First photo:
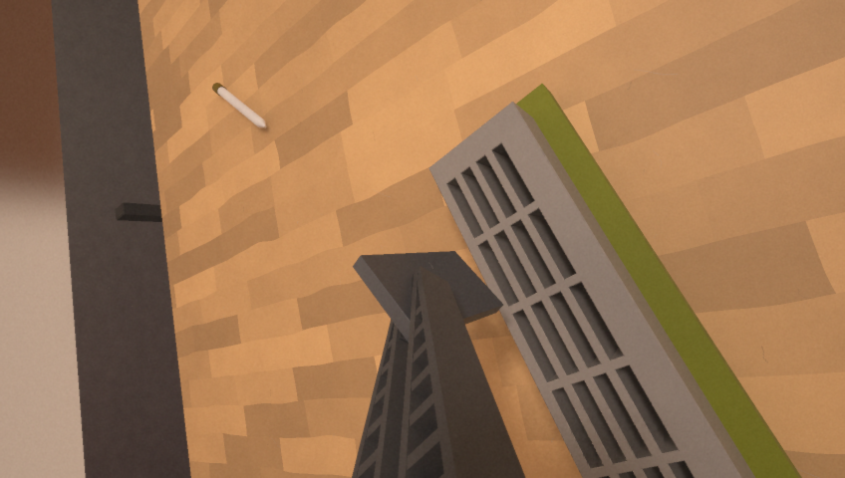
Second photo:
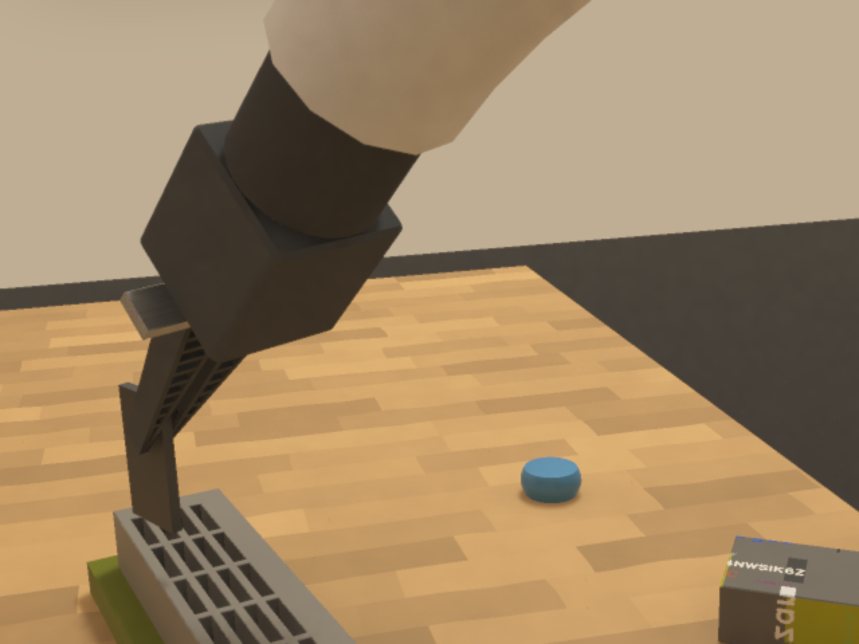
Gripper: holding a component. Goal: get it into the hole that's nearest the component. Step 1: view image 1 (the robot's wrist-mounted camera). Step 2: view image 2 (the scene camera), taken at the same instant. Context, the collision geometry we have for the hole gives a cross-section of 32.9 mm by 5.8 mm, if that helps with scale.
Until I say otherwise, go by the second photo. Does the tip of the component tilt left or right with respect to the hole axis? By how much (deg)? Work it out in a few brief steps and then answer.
Tip at (157, 521)
30 mm back along its center line: (150, 458)
If it were straight, that would be at (151, 458)
The difference has a component of 0.6 px left
At about 2.35 px/mm, that's 0.6 / 2.35 = 0.3 mm
Its back end leans asin(0.3 / 30) = 1° that way, so its tip points right
Answer: Right, 1°
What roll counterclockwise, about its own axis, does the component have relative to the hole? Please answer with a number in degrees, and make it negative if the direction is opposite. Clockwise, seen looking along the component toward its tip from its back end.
17
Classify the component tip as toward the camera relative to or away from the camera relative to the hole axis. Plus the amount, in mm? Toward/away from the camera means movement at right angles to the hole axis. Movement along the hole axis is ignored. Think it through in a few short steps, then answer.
The second photo: tip at (157, 521), hole at (166, 561)
The first photo: tip at (475, 280), hole at (497, 272)
Let g be the gap along the axis, d the offset away from the second photo's camera, and s the offset to the right in the second photo
s ≈ -2.3 mm
In the second photo it looks 17.7 mm out along the axis: 0.9 g + 0.44 d = 17.7
In the first photo it looks 2.0 mm across the axis (down is positive): -1.0 d - 0.09 s = 2.0
Solving: g = 20.5 mm, d = -1.8 mm
Answer: Toward, 1.8 mm
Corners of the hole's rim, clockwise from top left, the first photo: (477, 245), (486, 239), (518, 301), (508, 306)
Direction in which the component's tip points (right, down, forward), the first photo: [0.57, 0.00, 0.82]
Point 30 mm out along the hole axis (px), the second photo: (160, 499)
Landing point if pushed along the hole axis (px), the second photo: (161, 563)
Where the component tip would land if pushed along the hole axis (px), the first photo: (494, 277)
